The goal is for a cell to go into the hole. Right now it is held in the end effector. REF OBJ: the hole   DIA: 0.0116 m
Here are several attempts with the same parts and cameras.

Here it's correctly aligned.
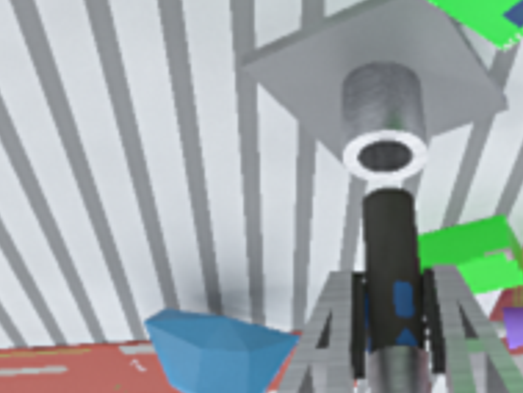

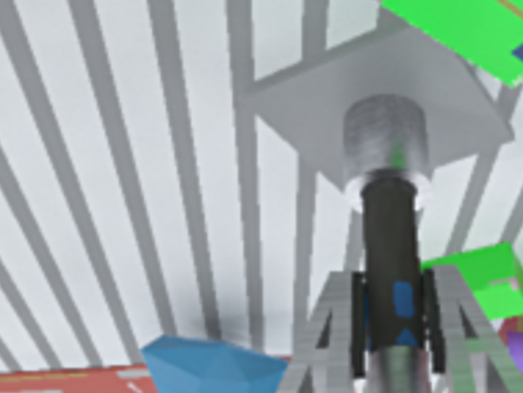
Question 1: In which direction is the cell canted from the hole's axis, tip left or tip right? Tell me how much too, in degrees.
0.0°
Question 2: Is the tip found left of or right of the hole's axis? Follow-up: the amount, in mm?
0 mm
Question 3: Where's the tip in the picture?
(388, 200)
